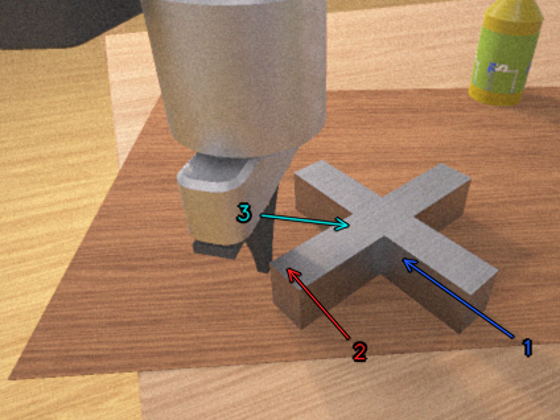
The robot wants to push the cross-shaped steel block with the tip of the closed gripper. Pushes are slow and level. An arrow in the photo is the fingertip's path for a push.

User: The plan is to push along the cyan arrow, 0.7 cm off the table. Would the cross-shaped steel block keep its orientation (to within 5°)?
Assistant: No.
